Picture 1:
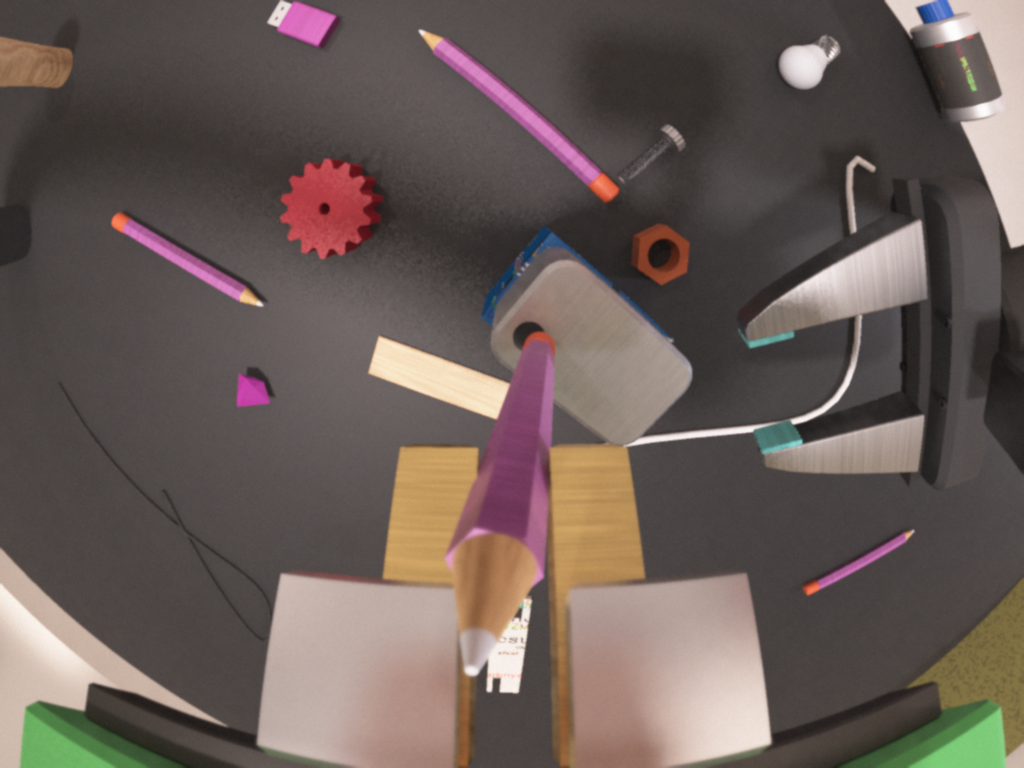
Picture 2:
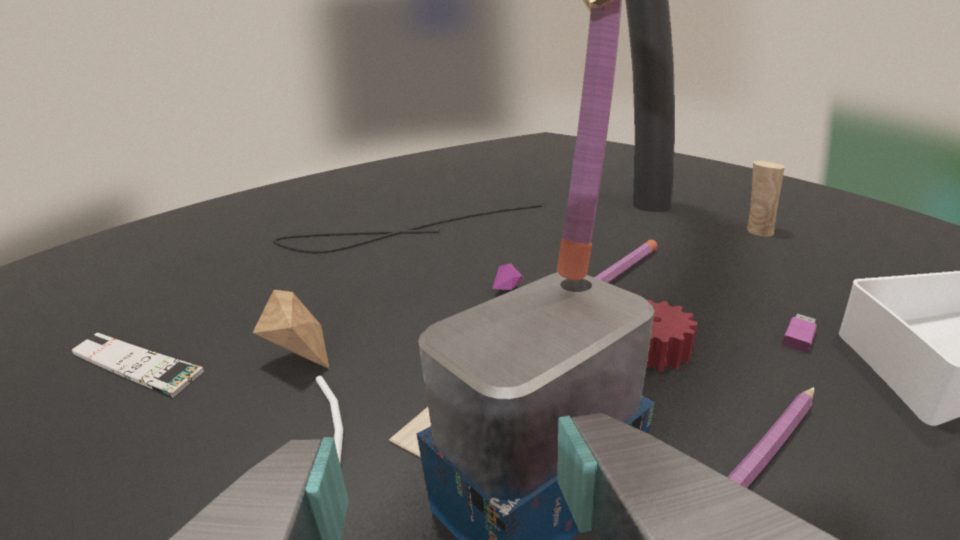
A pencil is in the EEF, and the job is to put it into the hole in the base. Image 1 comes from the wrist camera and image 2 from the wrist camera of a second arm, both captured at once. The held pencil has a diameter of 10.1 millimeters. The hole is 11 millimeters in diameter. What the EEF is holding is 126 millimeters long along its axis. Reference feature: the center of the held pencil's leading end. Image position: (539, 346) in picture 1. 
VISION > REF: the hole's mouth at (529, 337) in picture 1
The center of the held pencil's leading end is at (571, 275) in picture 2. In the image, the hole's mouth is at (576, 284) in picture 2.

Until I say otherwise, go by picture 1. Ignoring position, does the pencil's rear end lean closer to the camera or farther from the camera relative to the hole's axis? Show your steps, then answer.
Leading end at (539, 346)
50 mm back along its center line: (531, 389)
If it were straight, that would be at (551, 416)
The difference has a component of 27.9 px closer to the camera
At about 4.0 px/mm, that's 27.9 / 4.0 = 7.0 mm
Its rear end leans asin(7.0 / 50) = 8° that way, so its leading end points farther from the camera
Answer: Closer
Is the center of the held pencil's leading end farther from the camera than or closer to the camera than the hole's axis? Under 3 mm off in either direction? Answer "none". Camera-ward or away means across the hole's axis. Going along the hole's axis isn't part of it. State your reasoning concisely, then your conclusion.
Picture 1: leading end at (539, 346), hole at (529, 337)
Picture 2: leading end at (571, 275), hole at (576, 284)
Let g be the gap along the axis, d the offset away from picture 1's camera, and s the offset to the right in picture 1
s ≈ 3.1 mm
In picture 1 it looks 3.4 mm out along the axis: 0.3 g + 0.95 d - 0.03 s = 3.4
In picture 2 it looks 3.0 mm out along the axis: 0.9 g - 0.06 d - 0.43 s = 3.0
Solving: g = 5.0 mm, d = 2.1 mm
Answer: none
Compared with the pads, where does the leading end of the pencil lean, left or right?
Right
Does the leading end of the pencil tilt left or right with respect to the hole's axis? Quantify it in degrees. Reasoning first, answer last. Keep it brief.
Leading end at (539, 346)
50 mm back along its center line: (531, 389)
If it were straight, that would be at (551, 416)
The difference has a component of 16.8 px left
At about 4.44 px/mm, that's 16.8 / 4.44 = 3.8 mm
Its rear end leans asin(3.8 / 50) = 4° that way, so its leading end points right
Answer: Right, 4°
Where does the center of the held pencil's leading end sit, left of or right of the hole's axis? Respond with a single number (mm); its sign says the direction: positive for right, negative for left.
3.1
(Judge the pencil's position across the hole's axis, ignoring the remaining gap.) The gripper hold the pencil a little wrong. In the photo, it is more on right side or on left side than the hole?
Right side
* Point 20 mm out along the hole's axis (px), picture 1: (531, 357)
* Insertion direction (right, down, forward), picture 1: [0.00, -0.39, 0.92]
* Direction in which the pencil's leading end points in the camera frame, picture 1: [0.10, -0.27, 0.96]
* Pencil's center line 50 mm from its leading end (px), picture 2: (593, 123)
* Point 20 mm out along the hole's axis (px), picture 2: (577, 229)
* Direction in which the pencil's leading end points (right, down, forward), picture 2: [-0.09, 0.93, 0.34]
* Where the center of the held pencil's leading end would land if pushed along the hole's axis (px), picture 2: (570, 288)
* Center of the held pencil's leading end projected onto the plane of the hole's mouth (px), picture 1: (539, 341)
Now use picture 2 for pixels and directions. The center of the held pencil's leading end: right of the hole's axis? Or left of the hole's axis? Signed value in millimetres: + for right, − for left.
-1.8
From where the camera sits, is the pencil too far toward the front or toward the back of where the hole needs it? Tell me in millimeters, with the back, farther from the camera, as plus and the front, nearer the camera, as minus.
-3.3 mm
